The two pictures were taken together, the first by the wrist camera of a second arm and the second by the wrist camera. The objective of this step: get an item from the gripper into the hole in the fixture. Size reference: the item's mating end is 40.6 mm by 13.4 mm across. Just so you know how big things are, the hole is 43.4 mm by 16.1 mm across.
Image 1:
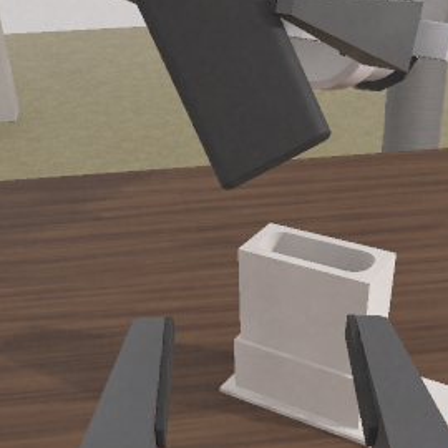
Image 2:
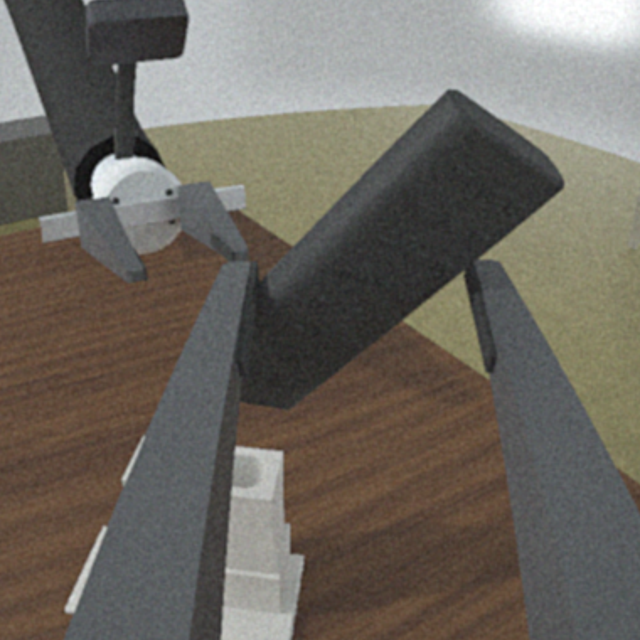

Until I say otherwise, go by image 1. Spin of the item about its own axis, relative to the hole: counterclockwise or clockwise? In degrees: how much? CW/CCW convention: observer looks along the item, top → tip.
26° counterclockwise

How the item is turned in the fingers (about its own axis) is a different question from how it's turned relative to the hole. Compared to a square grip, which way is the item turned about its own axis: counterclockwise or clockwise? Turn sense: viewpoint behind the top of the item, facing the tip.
Counterclockwise

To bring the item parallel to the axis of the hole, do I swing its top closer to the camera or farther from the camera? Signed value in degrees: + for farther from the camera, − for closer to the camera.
-30

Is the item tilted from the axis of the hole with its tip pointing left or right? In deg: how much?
26° right

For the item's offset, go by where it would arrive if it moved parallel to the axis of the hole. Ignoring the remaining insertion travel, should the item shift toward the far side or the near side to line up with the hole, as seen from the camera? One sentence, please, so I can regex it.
It should shift toward the near side.
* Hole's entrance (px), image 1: (316, 251)
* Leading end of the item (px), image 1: (277, 163)
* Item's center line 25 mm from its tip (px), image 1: (245, 94)
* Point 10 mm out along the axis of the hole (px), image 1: (317, 225)
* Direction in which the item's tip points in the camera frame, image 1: [0.43, 0.90, 0.09]
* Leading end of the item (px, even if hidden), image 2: (240, 385)
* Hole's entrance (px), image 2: (203, 466)
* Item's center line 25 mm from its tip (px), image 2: (285, 345)
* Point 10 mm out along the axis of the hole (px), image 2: (200, 444)
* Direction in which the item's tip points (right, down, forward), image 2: [-0.62, 0.55, 0.56]
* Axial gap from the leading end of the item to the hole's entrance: 32.0 mm
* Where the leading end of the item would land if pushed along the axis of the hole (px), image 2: (244, 460)
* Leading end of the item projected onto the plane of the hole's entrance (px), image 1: (276, 248)

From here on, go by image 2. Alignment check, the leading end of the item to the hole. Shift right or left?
Left

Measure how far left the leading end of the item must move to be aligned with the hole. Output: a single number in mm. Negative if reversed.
14.5

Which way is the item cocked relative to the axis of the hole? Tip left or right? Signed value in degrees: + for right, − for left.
-31

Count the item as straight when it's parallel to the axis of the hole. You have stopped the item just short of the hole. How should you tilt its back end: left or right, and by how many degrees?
Left, 31°
